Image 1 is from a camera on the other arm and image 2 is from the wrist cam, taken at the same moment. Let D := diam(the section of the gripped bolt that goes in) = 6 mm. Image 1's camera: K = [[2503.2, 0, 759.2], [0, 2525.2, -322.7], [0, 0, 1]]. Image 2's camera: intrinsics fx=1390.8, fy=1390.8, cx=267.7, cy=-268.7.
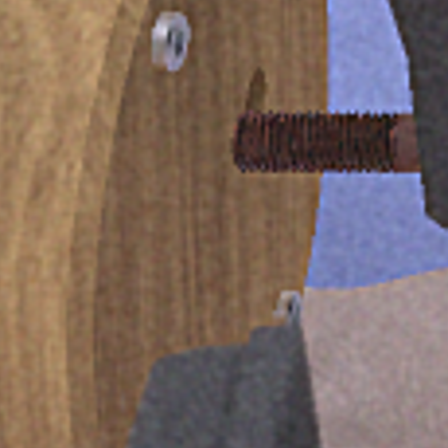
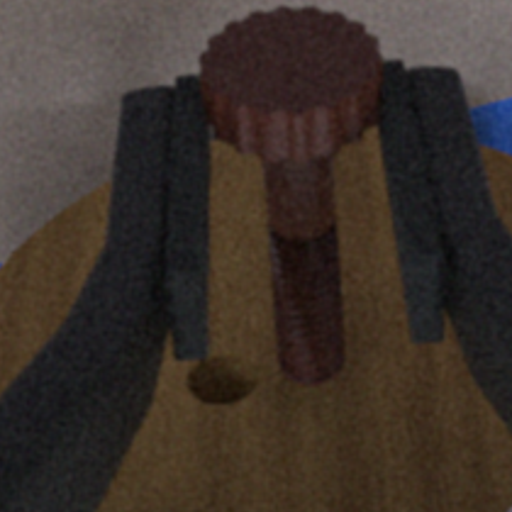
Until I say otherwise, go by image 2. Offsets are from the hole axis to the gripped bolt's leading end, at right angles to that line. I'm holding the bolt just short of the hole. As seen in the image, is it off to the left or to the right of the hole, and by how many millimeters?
To the right, 7.9 mm
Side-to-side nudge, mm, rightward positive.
-7.9 mm
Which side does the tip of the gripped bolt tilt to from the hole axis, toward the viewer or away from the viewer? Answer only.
Away
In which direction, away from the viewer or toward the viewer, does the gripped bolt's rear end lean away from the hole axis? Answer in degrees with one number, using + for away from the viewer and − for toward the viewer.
-5.4
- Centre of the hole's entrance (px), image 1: [255, 101]
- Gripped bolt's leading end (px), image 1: [242, 141]
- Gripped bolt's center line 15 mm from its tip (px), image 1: [391, 142]
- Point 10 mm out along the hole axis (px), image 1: [352, 110]
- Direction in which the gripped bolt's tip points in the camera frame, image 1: [-0.99, 0.02, 0.14]
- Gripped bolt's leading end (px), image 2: [312, 360]
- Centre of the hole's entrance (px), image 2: [222, 377]
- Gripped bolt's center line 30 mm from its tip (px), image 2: [291, 72]
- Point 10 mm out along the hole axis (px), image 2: [214, 280]
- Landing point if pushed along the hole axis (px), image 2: [312, 372]
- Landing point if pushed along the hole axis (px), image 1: [229, 140]
